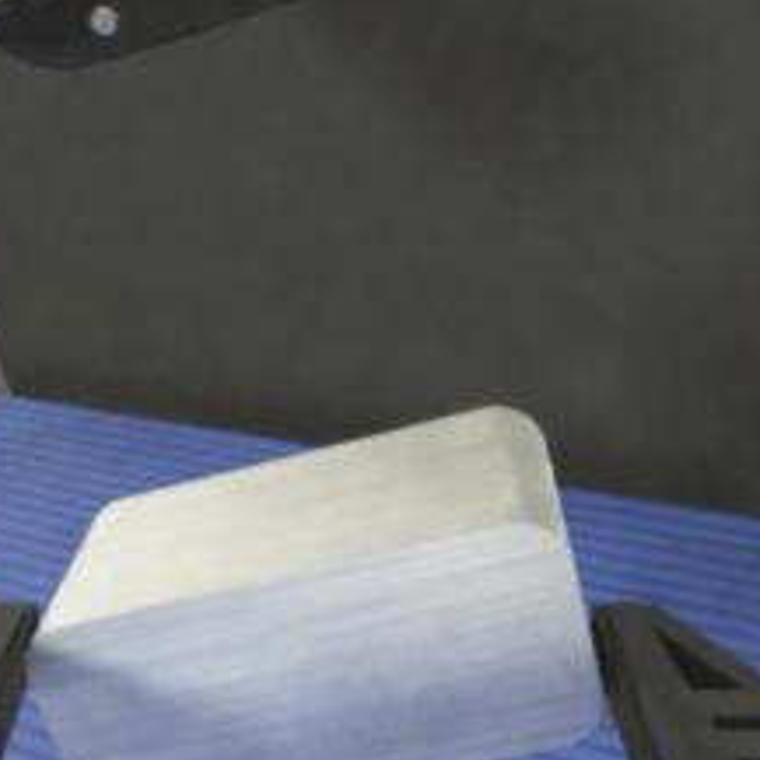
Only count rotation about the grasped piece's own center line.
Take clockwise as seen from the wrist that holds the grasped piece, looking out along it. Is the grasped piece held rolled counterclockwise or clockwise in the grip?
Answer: counterclockwise
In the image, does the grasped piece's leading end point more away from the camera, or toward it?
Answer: away
